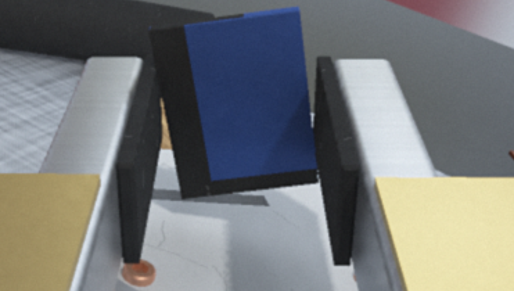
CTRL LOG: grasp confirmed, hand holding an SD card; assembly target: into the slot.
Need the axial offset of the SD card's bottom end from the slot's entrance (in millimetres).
8 mm
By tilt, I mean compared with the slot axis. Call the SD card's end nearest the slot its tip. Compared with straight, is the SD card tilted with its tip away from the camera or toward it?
It's tilted with its tip away from the camera.
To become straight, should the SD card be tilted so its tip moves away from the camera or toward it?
It should be tilted so its tip moves toward the camera.
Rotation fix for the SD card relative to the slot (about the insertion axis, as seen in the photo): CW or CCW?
CCW
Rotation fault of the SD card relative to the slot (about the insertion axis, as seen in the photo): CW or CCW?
CW
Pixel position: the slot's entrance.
(205, 197)
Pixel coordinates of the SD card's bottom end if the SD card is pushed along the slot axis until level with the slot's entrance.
(237, 229)
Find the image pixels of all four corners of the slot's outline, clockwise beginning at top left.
(137, 187), (264, 195), (270, 206), (141, 198)
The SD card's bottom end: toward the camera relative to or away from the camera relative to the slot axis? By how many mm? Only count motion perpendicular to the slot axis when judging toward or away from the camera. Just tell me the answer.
toward, 7 mm
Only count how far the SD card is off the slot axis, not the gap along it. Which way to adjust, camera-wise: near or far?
Far.
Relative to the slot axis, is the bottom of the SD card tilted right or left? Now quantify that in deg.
right, 22 deg
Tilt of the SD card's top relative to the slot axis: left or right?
left
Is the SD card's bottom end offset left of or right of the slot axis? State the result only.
right
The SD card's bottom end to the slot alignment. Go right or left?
left
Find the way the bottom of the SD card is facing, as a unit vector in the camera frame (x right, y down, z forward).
[0.14, 0.90, 0.40]
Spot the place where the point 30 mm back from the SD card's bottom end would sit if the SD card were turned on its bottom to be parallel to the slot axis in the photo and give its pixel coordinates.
(297, 30)
